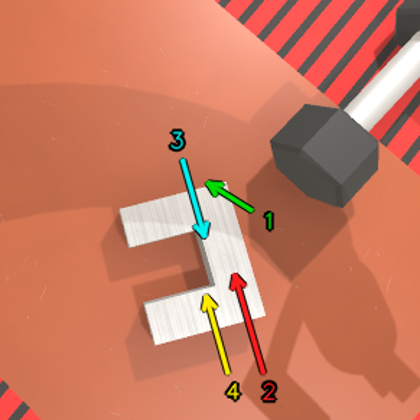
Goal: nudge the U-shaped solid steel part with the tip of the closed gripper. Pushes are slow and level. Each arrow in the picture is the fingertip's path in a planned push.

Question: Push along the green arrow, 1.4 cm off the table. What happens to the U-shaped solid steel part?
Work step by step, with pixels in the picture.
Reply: The push goes from [251, 210] to [208, 183].
In the picture, it goes mostly left.
The center of mass is at [196, 259].
The push's line passes above the center of mass.
Pushing left, above the center of mass, turns it counterclockwise.
Answer: It slides, and turns counterclockwise by about 15° (seen from above).
